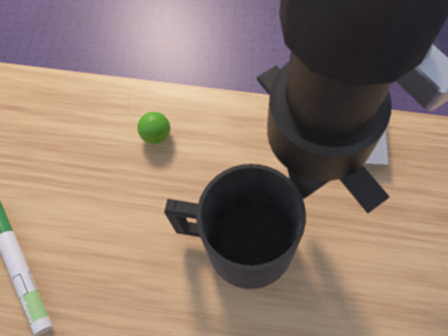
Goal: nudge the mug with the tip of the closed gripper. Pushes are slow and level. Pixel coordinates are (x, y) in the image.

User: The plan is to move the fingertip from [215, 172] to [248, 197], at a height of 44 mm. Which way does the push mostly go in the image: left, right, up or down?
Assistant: right

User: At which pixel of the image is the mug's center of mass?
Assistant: [244, 232]

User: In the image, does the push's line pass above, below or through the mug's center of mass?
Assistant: Above it

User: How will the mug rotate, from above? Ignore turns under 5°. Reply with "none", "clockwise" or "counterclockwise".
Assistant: clockwise
